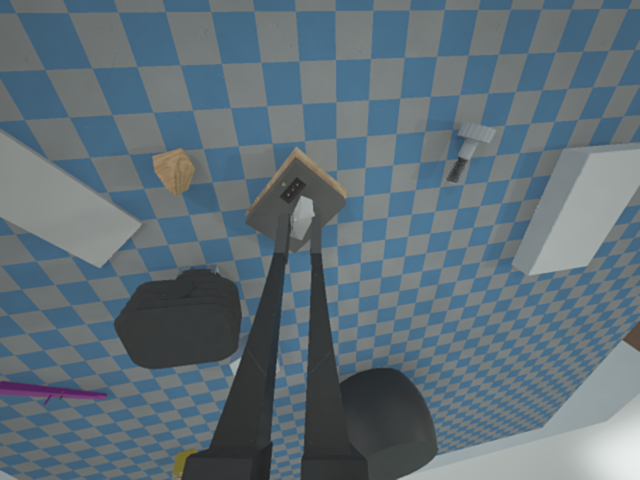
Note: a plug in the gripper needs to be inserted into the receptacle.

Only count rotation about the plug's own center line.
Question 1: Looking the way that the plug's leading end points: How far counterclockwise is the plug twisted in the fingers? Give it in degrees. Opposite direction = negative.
-24
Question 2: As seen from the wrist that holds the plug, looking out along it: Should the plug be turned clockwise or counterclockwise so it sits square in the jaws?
Counterclockwise
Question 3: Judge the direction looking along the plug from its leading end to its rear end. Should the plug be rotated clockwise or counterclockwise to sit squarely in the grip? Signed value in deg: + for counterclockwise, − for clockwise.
-24
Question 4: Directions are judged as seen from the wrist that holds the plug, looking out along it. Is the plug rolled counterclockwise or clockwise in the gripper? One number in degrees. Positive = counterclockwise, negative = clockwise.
-24
